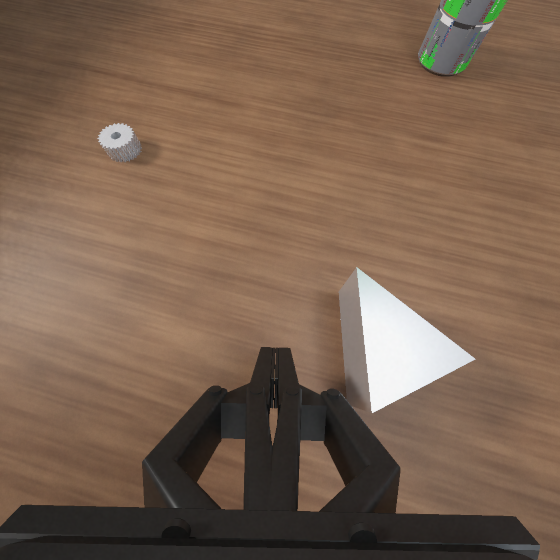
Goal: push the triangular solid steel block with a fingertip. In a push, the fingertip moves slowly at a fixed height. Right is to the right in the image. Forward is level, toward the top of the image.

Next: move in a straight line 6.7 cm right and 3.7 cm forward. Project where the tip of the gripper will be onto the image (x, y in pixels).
[385, 295]

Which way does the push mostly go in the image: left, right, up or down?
right

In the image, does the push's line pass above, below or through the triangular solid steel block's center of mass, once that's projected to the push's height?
Above it

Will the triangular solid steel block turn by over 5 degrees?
Yes

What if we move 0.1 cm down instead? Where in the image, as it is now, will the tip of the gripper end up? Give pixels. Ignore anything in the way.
[275, 359]

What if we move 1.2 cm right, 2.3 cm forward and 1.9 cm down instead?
[293, 324]

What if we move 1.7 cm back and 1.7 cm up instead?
[275, 394]

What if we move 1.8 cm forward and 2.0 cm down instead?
[275, 332]

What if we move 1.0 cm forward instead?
[275, 341]
